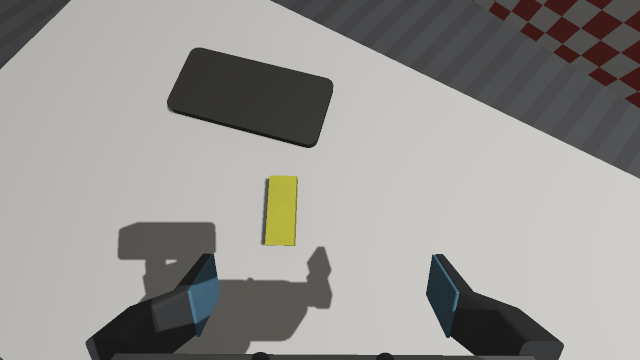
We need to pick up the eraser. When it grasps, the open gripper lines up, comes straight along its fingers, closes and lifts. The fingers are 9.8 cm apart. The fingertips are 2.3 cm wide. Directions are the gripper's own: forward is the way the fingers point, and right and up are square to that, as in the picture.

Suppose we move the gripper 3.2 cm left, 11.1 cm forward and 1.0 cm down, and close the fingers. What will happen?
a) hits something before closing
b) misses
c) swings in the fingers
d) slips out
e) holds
e
